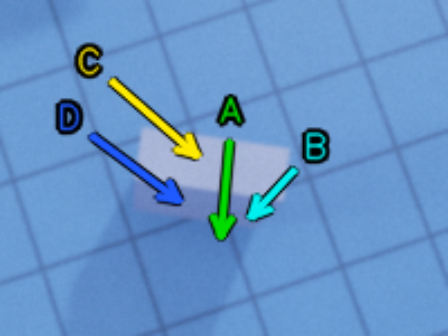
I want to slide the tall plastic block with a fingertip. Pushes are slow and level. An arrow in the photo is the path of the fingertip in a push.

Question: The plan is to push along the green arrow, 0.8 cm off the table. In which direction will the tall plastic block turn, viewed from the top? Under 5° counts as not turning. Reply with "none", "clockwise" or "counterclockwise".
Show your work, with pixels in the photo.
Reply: The push goes from (229, 142) to (221, 235).
In the photo, it goes mostly down.
The center of mass is at (204, 182). Projected to the push's height, it's at (198, 195).
The push's line passes right of the center of mass.
Pushing down, right of the center of mass, turns it clockwise.
Answer: clockwise
